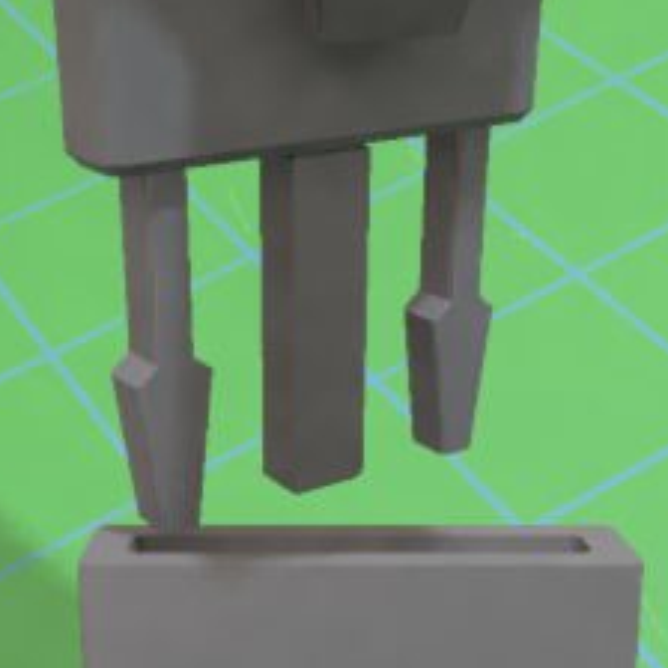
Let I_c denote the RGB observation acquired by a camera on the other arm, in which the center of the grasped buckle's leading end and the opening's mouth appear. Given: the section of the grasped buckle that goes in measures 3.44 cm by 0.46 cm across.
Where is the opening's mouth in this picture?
(357, 543)

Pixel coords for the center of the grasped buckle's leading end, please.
(313, 479)

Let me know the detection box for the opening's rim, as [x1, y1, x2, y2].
[125, 534, 593, 553]

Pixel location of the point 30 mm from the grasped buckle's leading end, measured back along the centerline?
(315, 102)

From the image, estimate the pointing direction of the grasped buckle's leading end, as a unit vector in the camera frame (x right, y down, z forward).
[0.00, 0.87, 0.49]

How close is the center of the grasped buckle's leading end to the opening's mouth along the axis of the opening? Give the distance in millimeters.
3.0 mm

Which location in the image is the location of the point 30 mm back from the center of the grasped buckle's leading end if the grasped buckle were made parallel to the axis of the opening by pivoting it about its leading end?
(313, 97)

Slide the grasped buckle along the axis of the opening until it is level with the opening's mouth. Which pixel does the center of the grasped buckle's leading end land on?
(312, 514)

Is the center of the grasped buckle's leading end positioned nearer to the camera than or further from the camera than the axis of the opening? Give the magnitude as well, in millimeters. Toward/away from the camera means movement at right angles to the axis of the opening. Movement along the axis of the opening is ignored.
Further, 9.5 mm

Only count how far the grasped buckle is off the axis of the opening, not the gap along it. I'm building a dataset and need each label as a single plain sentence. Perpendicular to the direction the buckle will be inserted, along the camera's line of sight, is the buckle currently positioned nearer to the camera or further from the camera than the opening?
It is positioned further from the camera.

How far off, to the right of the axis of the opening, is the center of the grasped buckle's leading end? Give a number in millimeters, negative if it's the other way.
-3.6

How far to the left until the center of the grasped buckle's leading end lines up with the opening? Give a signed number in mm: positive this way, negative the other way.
-3.6

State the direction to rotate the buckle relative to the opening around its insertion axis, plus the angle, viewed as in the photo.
clockwise, 34.4°

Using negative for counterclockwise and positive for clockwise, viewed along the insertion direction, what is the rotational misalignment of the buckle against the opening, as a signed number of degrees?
-34.4°

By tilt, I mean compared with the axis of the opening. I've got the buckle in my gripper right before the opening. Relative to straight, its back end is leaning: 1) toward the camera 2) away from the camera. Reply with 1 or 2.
1
